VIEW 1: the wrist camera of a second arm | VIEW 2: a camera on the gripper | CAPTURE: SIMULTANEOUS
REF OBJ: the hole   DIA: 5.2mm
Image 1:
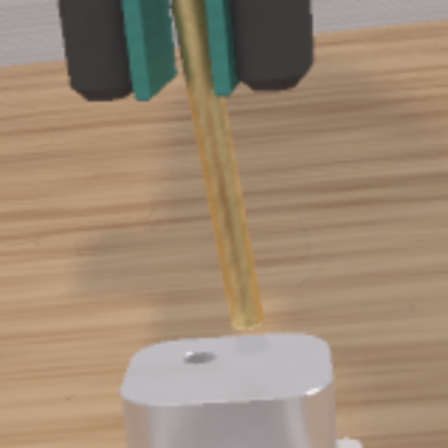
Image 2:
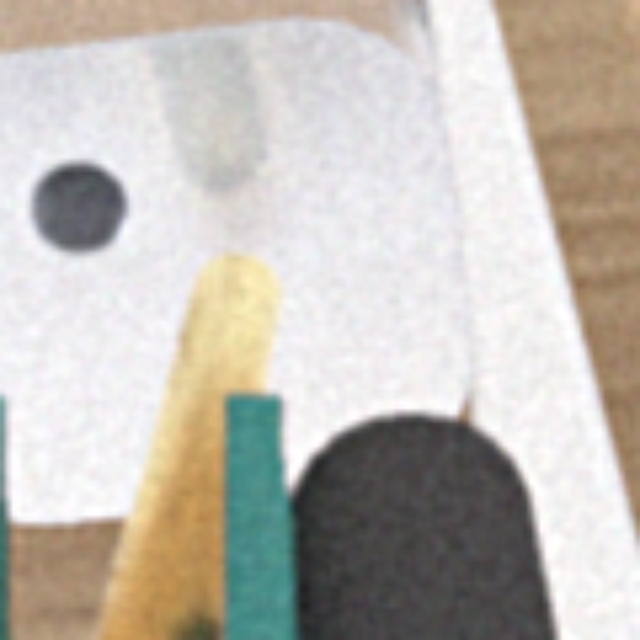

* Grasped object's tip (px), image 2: (237, 296)
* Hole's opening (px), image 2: (79, 209)
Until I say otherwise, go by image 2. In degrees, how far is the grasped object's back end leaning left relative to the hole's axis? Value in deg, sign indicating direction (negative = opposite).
6
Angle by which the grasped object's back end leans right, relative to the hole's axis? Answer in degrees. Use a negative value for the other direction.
-6
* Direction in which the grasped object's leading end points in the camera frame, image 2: [0.10, -0.23, 0.97]
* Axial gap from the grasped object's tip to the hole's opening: 6.1 mm
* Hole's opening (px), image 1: (199, 357)
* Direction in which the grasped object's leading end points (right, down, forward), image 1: [0.17, 0.93, 0.33]
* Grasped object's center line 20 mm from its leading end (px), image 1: (223, 192)
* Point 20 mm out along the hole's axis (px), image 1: (187, 230)
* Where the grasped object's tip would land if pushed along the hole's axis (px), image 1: (251, 362)
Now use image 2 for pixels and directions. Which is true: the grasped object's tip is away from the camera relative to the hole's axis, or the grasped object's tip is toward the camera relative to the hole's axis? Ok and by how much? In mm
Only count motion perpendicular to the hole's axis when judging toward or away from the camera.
2.0 mm away
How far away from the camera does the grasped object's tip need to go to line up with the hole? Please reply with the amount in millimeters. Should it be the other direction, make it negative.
-2.0
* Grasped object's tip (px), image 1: (248, 323)
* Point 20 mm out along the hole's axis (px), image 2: (61, 359)
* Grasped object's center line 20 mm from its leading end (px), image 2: (197, 467)
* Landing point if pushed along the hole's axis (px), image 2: (236, 252)
